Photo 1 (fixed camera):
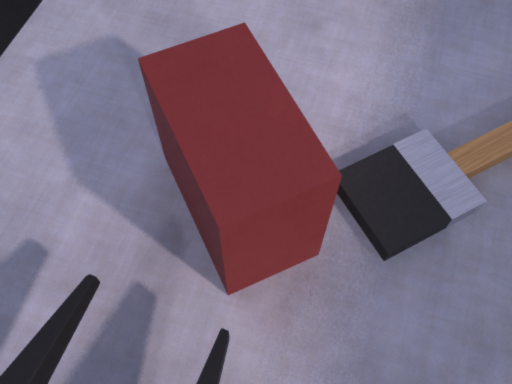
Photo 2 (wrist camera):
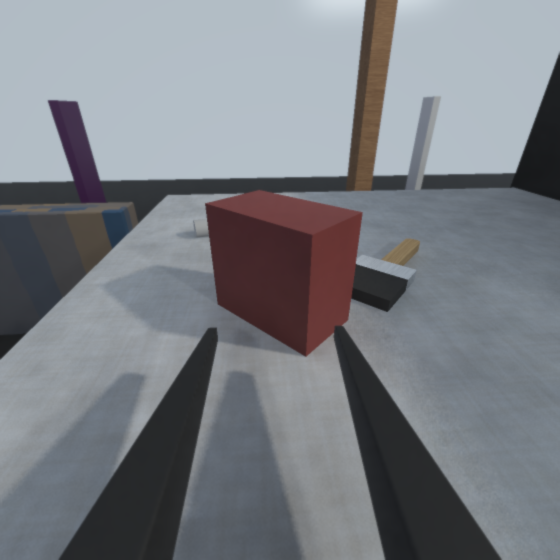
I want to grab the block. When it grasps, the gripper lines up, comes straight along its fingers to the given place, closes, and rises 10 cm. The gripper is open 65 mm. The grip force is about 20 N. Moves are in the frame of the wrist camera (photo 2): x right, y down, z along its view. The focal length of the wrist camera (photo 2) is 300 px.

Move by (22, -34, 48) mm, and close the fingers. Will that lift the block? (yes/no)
no

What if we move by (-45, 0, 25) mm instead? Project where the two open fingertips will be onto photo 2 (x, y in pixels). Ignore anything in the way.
(155, 326) and (257, 324)

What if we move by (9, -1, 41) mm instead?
(242, 320) and (336, 319)

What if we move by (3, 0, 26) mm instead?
(230, 325) and (331, 324)

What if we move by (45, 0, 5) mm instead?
(298, 331) and (411, 329)
